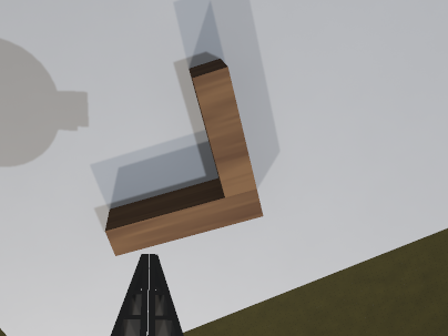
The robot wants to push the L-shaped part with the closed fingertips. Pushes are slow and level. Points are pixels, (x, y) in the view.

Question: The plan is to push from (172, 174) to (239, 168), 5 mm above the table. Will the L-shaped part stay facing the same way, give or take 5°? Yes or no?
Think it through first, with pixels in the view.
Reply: In the view, it goes mostly right.
The center of mass is at (198, 178). Projected to the push's height, it's at (197, 171).
The push's line passes through the center of mass.
Pushing right, through the center of mass, slides it with almost no turn.
Answer: Yes
